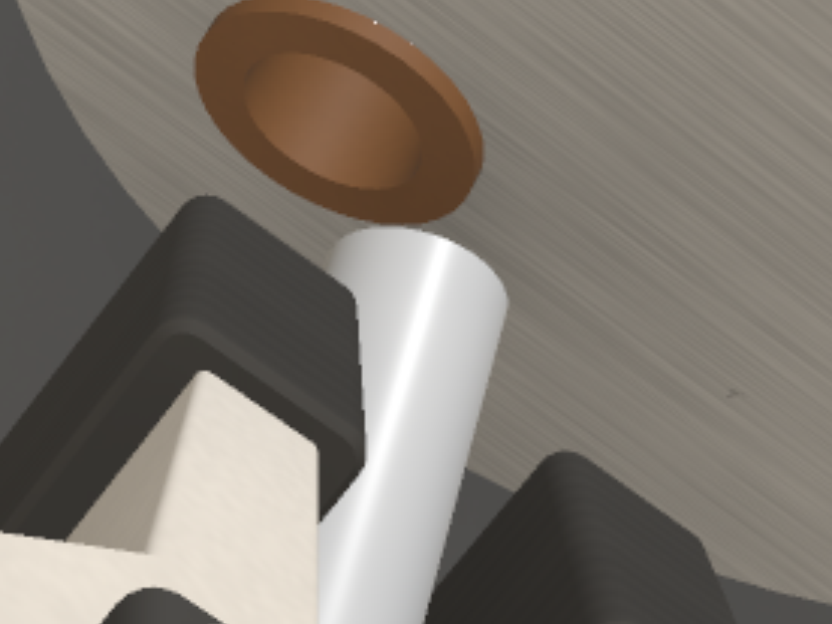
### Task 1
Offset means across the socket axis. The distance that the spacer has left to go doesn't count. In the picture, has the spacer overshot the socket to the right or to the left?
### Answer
It has overshot to the right.
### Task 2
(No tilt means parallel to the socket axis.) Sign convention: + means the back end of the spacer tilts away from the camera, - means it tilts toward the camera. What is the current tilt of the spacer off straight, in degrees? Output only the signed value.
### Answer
-5
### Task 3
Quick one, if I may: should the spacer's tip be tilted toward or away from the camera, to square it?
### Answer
Toward
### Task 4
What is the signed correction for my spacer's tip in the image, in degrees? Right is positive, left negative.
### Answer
8°
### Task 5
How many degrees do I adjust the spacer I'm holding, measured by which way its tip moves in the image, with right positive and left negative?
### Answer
8°
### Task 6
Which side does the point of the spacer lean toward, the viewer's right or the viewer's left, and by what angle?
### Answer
The viewer's left, 8°
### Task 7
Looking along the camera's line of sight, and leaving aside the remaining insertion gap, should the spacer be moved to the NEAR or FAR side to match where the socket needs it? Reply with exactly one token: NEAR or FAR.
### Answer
NEAR
